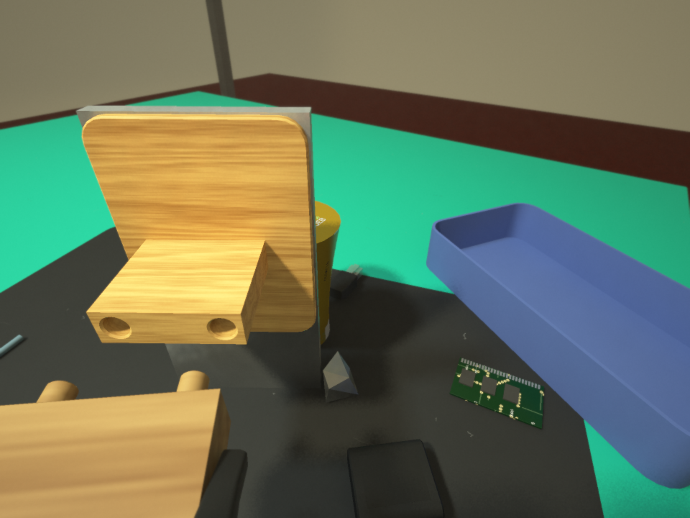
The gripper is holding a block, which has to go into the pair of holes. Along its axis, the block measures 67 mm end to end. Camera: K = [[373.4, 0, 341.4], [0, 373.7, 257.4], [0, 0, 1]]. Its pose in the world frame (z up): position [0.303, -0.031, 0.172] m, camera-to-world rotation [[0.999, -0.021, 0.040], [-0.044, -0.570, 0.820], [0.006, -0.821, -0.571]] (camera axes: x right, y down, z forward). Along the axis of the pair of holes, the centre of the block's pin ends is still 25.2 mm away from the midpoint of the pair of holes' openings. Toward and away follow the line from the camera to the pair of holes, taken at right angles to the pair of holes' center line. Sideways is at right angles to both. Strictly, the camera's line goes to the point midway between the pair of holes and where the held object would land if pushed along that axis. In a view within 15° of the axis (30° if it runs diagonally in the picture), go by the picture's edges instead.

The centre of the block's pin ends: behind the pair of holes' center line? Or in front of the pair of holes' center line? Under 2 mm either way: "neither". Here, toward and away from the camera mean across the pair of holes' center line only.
neither
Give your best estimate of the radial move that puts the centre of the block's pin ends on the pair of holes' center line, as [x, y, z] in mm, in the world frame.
[1.9, -0.1, -1.7]
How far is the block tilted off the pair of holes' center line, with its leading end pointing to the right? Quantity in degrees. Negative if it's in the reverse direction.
-7
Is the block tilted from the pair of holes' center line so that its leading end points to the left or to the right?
Left
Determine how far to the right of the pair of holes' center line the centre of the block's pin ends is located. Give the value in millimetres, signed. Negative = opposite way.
-3
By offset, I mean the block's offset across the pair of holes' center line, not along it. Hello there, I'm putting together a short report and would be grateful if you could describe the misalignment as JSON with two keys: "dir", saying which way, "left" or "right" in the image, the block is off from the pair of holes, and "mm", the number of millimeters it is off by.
{"dir": "left", "mm": 3}
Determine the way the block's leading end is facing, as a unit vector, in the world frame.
[-0.05, 1.00, 0.05]
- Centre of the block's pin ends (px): (130, 382)
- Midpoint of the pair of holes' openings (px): (168, 328)
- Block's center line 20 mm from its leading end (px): (105, 446)
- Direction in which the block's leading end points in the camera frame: [-0.09, -0.61, 0.78]
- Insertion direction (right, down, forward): [0.01, -0.57, 0.82]
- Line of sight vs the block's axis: 58 deg
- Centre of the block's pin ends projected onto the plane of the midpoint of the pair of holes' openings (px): (162, 325)
